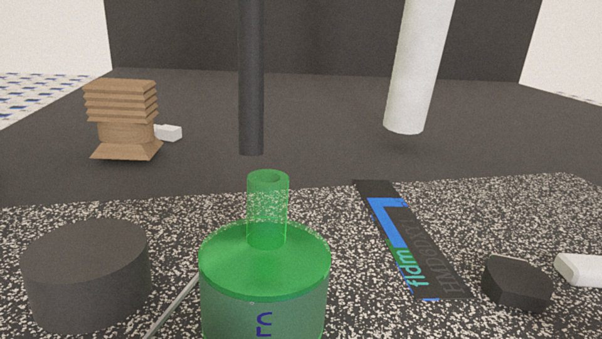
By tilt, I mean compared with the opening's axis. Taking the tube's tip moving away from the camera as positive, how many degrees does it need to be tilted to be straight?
10°
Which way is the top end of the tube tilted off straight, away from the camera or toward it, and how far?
Away from the camera, 10 degrees
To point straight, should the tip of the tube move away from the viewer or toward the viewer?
away
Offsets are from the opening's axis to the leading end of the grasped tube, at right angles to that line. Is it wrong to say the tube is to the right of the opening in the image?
Yes
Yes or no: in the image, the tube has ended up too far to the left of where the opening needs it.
Yes
